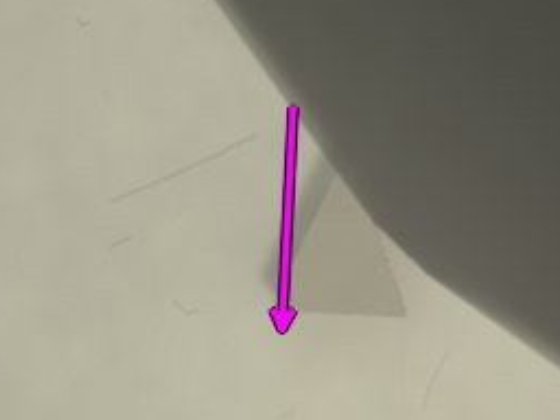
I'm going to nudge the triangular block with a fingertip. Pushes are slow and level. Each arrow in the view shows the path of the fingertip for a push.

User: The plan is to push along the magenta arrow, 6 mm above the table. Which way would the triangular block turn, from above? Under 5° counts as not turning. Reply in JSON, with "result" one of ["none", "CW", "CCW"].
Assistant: {"result": "CCW"}
